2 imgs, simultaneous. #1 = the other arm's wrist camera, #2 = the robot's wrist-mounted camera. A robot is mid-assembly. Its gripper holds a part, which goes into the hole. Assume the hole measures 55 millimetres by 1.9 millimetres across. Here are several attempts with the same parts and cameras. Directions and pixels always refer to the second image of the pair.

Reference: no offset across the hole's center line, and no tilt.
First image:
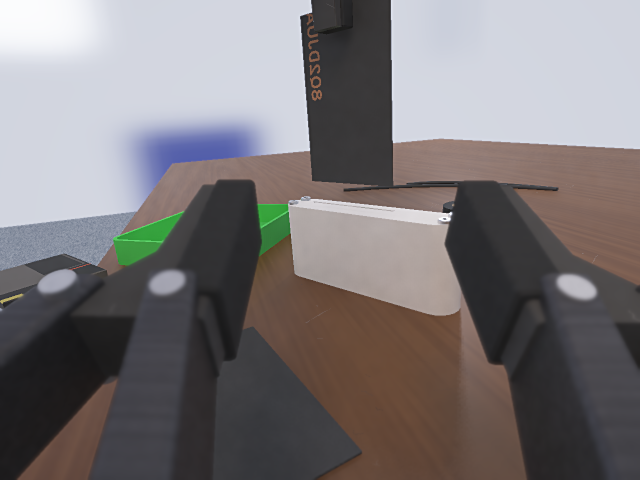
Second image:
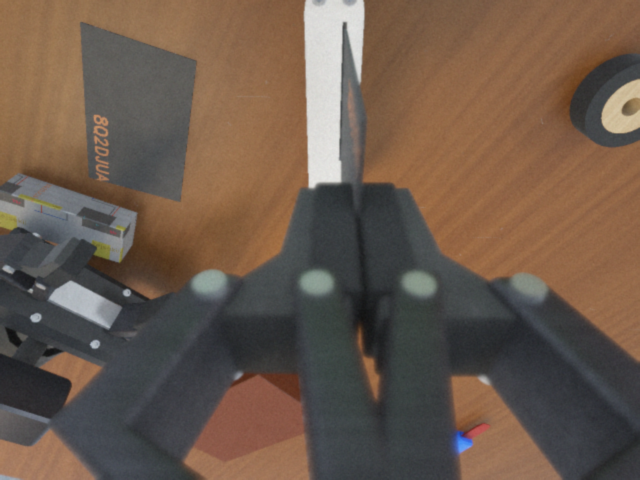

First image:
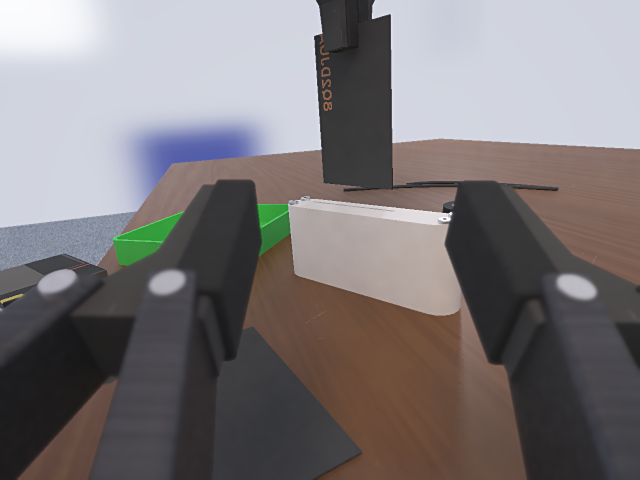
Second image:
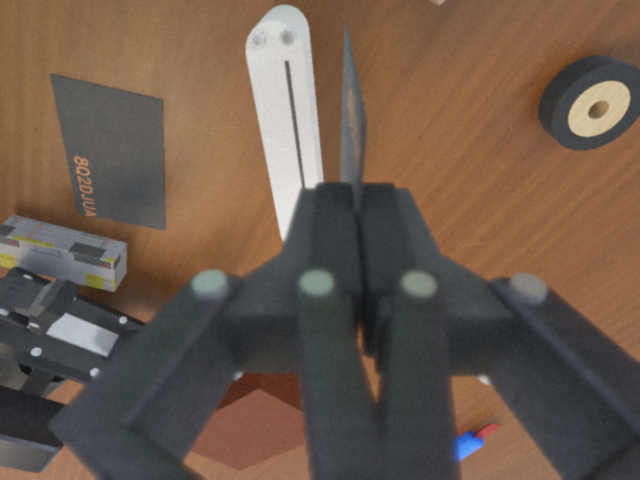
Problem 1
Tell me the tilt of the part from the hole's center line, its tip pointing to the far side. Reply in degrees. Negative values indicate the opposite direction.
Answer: 0.0

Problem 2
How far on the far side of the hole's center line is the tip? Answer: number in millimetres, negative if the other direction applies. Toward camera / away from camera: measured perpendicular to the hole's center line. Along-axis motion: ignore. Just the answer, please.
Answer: -14.0

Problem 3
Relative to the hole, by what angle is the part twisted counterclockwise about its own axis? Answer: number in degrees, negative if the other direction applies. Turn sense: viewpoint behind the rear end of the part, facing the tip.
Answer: -4.8

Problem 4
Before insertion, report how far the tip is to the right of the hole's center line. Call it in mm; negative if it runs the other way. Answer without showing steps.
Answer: +18.1
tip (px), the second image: x=343, y=106
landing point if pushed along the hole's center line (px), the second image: x=342, y=100

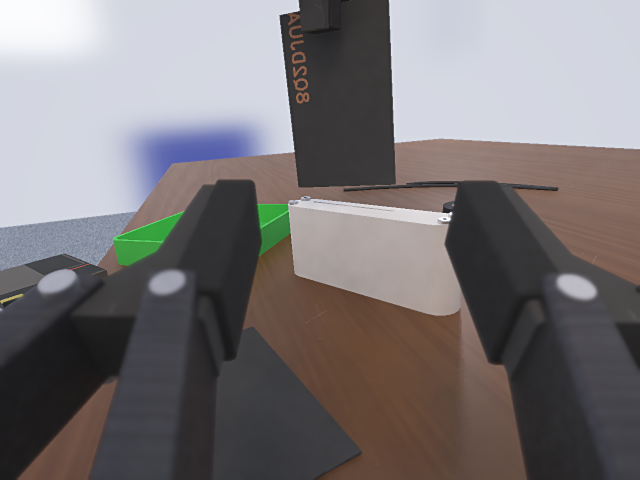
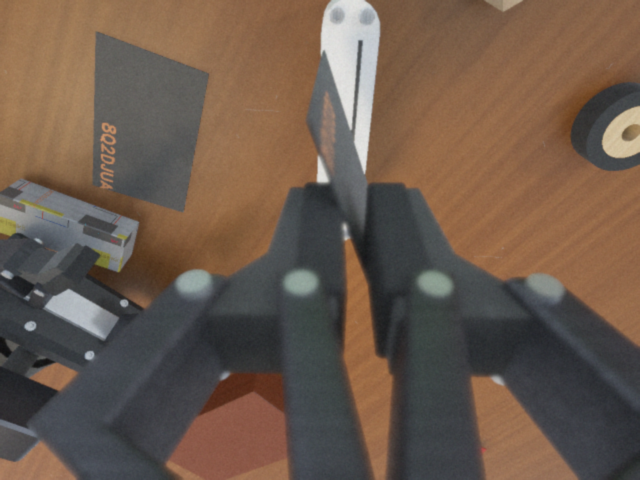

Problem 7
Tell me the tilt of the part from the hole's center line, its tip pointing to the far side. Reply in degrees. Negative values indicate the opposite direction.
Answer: +1.3

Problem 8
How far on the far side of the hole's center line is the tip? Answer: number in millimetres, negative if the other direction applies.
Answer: -1.0

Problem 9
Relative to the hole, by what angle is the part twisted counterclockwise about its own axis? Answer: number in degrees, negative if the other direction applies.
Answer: +21.6

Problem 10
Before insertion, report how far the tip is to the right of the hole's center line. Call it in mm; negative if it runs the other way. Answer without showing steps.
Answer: -3.5
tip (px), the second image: x=347, y=122
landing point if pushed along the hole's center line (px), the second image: x=346, y=113

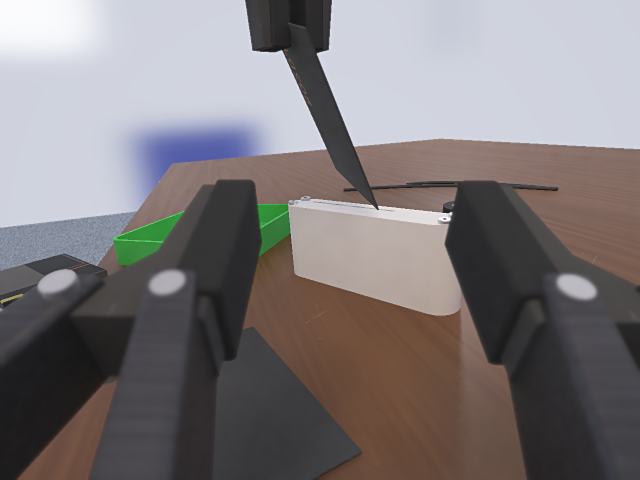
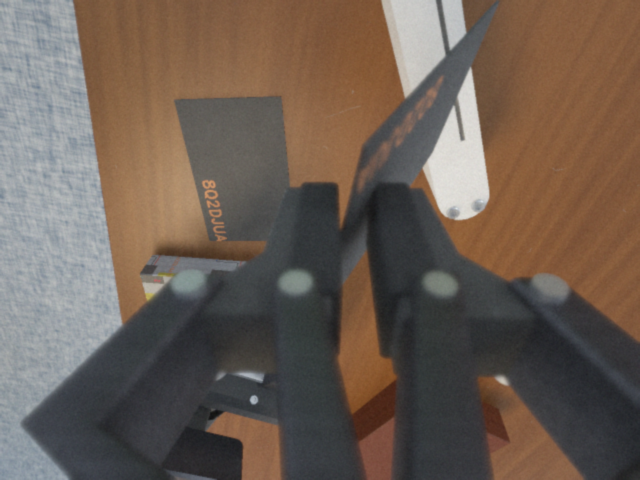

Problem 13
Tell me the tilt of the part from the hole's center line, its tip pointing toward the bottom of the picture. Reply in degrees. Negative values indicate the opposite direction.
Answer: -10.6

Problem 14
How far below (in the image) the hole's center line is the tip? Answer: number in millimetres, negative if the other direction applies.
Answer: +3.8

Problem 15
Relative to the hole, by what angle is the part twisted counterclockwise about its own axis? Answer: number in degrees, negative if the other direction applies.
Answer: -32.6

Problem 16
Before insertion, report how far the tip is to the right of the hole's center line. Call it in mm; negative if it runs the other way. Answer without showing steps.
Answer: +1.3
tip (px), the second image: x=459, y=88
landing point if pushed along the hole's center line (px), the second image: x=452, y=81
